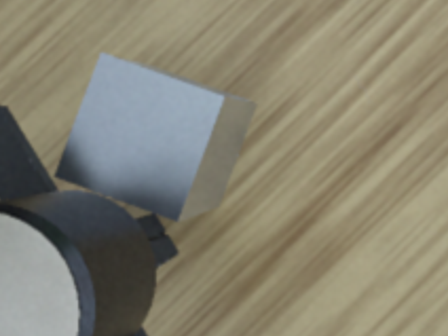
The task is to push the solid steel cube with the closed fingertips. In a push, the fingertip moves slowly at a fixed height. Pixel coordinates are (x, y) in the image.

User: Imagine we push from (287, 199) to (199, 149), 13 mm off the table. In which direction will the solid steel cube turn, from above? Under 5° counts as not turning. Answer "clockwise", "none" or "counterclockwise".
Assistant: none

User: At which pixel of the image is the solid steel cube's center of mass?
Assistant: (165, 136)

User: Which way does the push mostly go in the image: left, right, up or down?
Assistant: left
